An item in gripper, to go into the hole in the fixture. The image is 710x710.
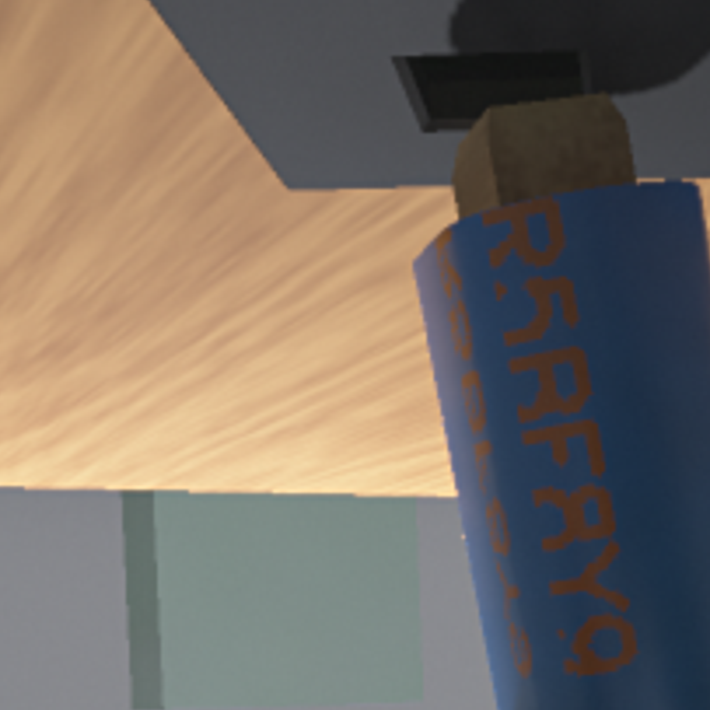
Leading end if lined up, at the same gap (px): [500, 120]
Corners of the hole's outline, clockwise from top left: [401, 59], [577, 53], [586, 124], [430, 129]
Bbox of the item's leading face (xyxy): [458, 92, 606, 145]
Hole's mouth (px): [499, 93]
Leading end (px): [529, 119]
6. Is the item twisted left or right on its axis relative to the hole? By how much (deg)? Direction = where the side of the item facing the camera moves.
15.2 degrees right
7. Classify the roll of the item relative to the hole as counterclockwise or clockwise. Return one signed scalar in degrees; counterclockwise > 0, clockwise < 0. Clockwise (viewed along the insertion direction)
-15.2
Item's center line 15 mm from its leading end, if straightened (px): [539, 403]
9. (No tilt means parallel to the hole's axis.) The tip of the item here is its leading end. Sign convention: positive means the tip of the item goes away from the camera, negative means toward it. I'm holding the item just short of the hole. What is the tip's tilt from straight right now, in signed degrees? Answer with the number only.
-5.7
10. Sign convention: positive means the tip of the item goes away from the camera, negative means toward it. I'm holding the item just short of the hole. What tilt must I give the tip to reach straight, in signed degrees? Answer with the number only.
5.7
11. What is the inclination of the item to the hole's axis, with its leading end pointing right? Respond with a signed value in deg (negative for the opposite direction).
-8.6
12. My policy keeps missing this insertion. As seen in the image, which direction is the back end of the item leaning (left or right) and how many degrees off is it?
Right, 8.6 degrees
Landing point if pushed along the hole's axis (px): [528, 93]
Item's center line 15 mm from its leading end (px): [579, 401]
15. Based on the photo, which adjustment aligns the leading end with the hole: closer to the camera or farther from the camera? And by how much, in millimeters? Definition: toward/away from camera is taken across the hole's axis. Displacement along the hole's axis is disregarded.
0.0 mm
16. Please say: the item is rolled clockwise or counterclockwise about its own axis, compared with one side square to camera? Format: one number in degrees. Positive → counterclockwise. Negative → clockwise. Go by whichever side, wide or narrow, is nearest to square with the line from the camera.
-14.0
